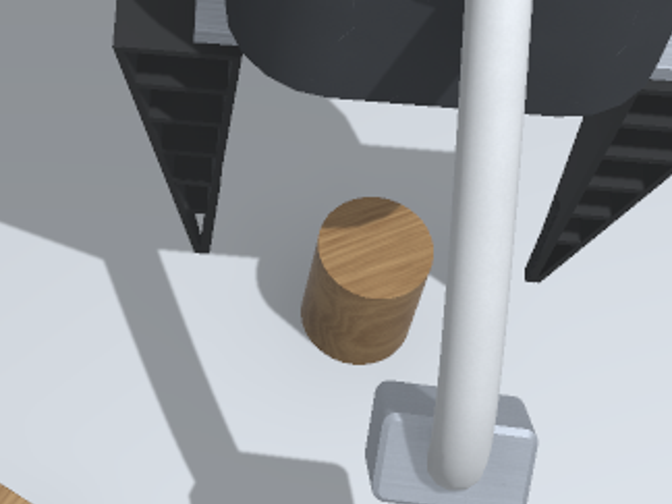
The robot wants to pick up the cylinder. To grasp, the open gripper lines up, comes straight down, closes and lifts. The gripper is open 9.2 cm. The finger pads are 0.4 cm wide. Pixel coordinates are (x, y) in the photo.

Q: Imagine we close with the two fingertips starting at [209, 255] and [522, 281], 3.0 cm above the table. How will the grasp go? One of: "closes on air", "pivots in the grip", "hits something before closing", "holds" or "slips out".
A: holds
